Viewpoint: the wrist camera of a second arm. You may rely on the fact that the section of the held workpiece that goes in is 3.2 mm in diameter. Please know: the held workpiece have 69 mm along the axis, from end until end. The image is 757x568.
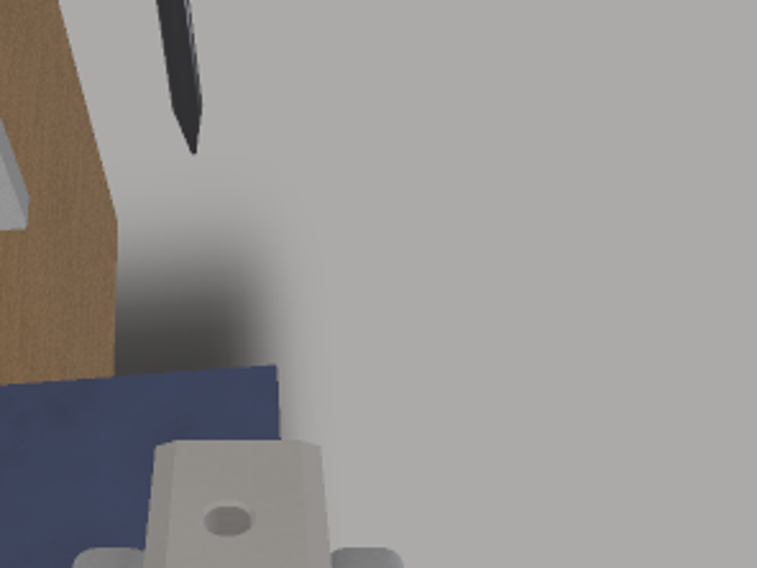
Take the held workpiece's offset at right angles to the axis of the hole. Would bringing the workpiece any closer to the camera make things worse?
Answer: No
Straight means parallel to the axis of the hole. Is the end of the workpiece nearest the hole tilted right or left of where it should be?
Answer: right
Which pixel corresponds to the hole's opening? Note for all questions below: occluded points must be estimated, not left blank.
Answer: [227, 517]
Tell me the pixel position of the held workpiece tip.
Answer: [194, 154]
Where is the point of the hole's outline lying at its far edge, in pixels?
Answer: [226, 502]
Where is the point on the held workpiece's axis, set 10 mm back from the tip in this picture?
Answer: [179, 52]
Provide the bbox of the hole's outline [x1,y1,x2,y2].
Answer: [203, 502, 251, 533]
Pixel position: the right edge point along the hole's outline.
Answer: [251, 517]
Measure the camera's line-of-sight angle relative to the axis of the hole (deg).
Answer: 51.2°
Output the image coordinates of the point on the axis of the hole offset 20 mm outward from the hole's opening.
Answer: [223, 293]
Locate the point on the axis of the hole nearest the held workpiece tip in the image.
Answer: [225, 390]
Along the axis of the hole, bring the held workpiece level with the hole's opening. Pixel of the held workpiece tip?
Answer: [198, 263]
